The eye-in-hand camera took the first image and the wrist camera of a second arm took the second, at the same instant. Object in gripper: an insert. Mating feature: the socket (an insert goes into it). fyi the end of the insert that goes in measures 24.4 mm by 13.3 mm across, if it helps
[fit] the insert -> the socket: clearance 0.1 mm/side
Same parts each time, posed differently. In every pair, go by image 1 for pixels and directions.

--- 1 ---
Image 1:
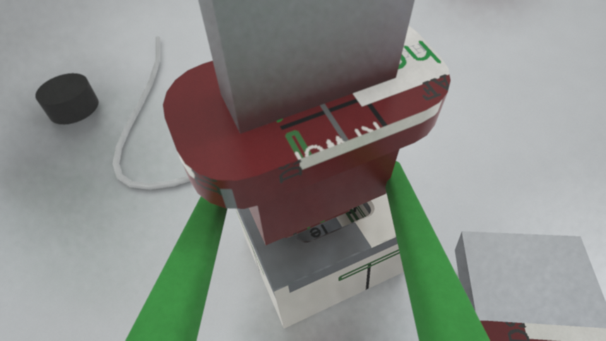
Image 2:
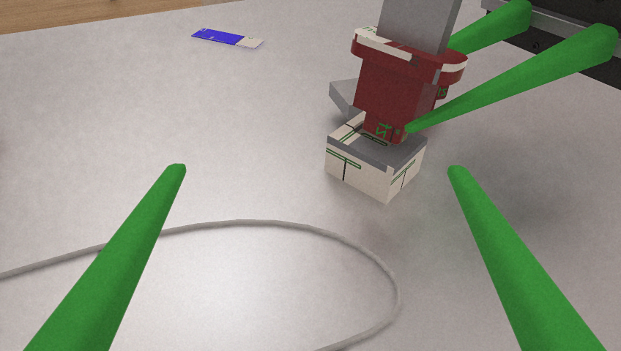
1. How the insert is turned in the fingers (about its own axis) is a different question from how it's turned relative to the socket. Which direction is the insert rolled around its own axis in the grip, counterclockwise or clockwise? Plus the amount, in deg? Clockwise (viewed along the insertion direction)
Counterclockwise, 26°

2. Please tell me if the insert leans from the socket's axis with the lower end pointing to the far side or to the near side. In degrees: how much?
Far side, 8°
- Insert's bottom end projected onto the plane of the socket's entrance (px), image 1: (309, 213)

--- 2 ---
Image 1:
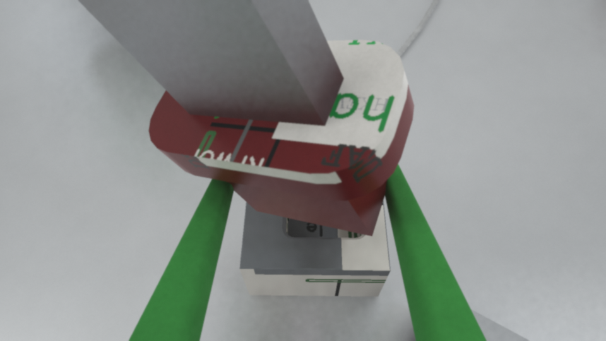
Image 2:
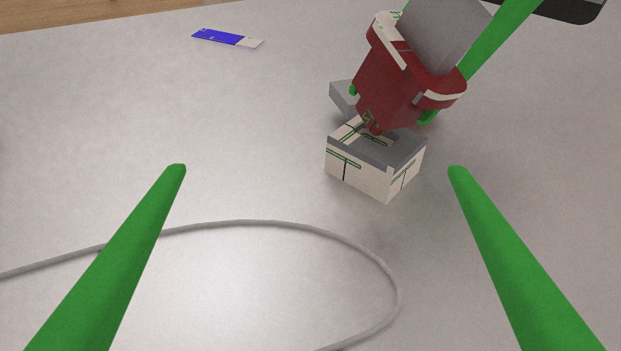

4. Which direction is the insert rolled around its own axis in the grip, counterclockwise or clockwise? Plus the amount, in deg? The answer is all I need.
Clockwise, 21°

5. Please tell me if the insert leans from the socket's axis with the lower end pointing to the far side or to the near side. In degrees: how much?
Far side, 4°
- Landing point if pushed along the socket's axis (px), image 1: (338, 216)
